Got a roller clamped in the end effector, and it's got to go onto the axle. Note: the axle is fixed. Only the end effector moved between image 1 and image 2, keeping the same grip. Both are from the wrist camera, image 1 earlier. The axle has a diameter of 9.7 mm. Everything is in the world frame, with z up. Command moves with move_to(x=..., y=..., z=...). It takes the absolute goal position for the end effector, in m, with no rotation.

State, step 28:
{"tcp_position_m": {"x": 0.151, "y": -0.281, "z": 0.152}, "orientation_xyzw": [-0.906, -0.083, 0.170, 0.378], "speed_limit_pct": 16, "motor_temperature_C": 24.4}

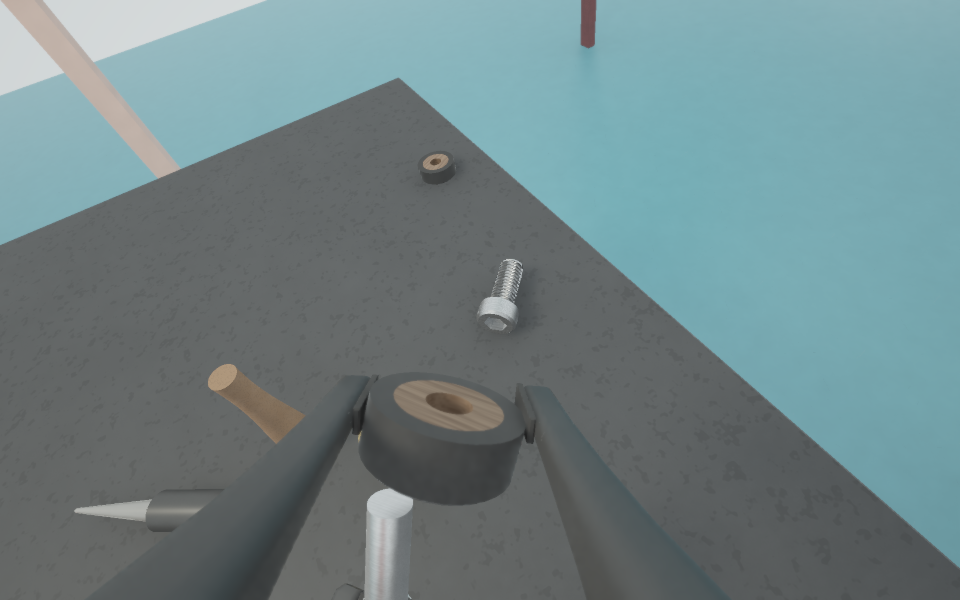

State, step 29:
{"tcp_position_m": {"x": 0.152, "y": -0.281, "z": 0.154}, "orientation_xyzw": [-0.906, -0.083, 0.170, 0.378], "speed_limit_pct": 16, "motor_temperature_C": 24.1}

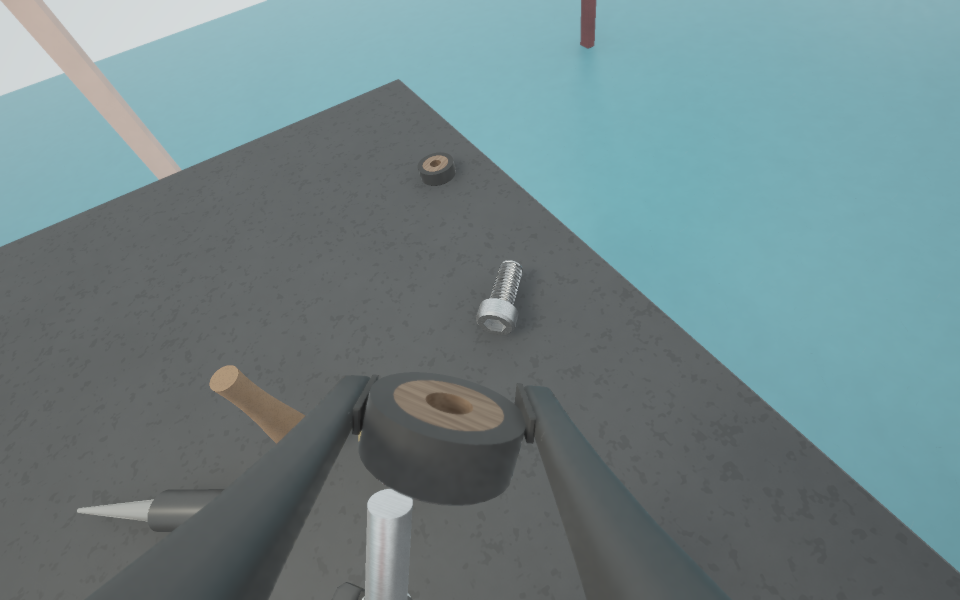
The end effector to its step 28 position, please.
move_to(x=0.151, y=-0.281, z=0.152)

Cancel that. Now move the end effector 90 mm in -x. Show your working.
Now at {"x": 0.152, "y": -0.281, "z": 0.154}
Move by {"x": -0.090, "y": 0.000, "z": 0.000}
x: 0.152 - 0.090 = 0.062
y: -0.281 + 0.000 = -0.281
z: 0.154 + 0.000 = 0.154
Answer: move_to(x=0.062, y=-0.281, z=0.154)
